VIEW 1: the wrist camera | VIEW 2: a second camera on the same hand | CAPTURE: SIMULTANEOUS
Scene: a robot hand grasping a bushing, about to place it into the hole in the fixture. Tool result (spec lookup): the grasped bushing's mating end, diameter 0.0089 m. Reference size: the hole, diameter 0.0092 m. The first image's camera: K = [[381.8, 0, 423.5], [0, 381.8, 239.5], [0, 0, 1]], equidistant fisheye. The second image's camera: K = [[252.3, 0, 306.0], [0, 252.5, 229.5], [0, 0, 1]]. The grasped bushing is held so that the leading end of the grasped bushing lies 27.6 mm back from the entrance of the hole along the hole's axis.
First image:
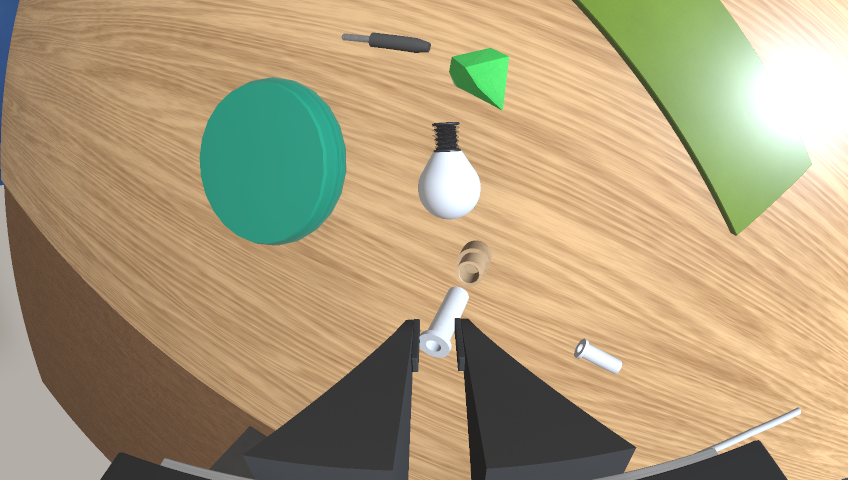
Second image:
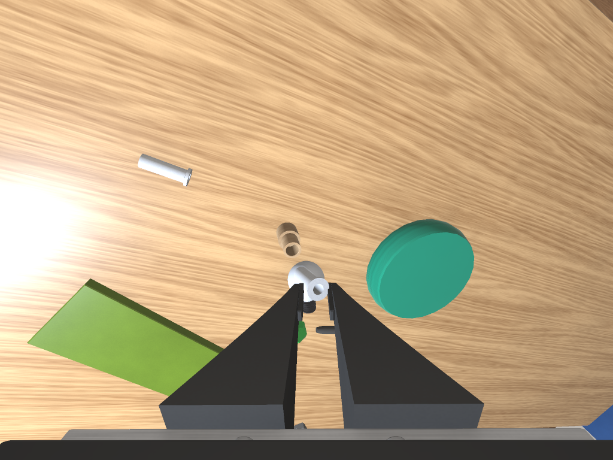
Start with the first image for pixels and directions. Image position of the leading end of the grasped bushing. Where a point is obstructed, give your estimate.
(458,295)

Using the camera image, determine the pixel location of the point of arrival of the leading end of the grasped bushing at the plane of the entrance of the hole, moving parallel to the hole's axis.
(467,272)

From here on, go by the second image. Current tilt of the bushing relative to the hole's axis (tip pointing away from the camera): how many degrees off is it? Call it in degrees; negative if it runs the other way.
15

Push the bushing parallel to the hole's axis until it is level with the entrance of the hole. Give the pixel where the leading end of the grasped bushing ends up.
(293,251)

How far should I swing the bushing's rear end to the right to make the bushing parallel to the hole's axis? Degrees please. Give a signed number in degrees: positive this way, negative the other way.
-12

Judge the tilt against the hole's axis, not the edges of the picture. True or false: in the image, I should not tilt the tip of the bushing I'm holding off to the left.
True

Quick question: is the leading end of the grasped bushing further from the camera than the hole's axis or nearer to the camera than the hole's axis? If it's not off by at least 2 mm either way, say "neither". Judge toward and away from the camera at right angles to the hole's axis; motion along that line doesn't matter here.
neither

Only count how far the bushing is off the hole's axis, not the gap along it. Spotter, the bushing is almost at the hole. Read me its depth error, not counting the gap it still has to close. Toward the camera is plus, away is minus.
-1.1 mm

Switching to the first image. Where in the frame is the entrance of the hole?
(468,274)

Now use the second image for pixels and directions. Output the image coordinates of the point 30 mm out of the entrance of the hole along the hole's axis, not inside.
(300,274)

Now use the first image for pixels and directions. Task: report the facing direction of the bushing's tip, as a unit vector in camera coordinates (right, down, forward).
[0.37, -0.52, 0.77]

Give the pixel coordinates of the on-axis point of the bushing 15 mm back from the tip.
(446,320)

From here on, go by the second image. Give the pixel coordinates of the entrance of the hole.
(292,250)

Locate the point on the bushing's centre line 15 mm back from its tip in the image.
(309,281)

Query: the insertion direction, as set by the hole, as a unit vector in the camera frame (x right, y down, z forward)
[-0.21, -0.42, 0.88]

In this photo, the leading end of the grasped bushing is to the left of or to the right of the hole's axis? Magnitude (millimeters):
0.4 mm right

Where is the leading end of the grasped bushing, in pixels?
(300,273)

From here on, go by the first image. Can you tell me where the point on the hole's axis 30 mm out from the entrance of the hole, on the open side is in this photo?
(458,299)
